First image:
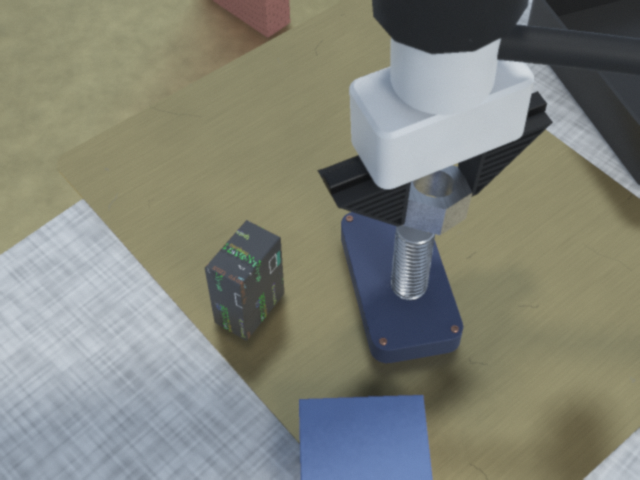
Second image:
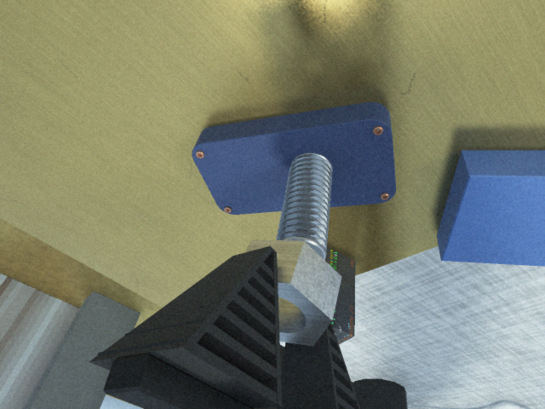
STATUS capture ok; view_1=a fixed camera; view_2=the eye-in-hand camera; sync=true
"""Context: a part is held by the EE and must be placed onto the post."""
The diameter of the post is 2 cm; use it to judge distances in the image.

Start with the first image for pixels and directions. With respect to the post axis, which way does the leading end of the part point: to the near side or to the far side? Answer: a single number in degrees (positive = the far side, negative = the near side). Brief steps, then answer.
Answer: If it were straight, the part would be seen about 39° from end-on
It's seen about 48° from end-on
Its rear end leans 48 - 39 = 9° to the far side, so its leading end points to the near side
Final answer: -9
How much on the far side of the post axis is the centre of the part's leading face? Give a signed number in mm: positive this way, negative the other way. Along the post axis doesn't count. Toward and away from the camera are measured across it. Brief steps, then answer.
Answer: The first image: leading end at (428, 209), post at (416, 227)
The second image: leading end at (289, 272), post at (299, 255)
Let g be the gap along the axis, d the offset away from the first image's camera, and s the offset to the right in the first image
s ≈ 4.9 mm
In the first image it looks 9.6 mm out along the axis: 0.62 g + 0.79 d - 0.01 s = 9.6
In the second image it looks 6.3 mm out along the axis: 0.81 g - 0.03 d - 0.59 s = 6.3
Solving: g = 11.5 mm, d = 3.2 mm
Final answer: +3.2
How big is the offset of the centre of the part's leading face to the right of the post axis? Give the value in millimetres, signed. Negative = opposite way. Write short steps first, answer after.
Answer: Leading end at (428, 209), post at (416, 227)
Gap along the axis ≈ 11.5 mm
Pushed straight on, it lands at (426, 223)
Its miss has a component of 10.0 px right
Scale that way ≈ 2.04 px/mm
Offset = 10.0 / 2.04 = 4.9 mm
Final answer: +4.9
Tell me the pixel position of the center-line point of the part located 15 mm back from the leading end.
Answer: (433, 186)
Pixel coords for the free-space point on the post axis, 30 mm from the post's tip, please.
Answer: (420, 188)
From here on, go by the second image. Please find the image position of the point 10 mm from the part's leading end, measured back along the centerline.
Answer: (281, 296)
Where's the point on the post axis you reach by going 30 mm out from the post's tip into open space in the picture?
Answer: (289, 330)
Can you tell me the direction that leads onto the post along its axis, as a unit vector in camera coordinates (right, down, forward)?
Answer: [0.15, -0.71, 0.68]
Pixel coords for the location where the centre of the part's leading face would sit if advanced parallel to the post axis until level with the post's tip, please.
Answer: (293, 246)
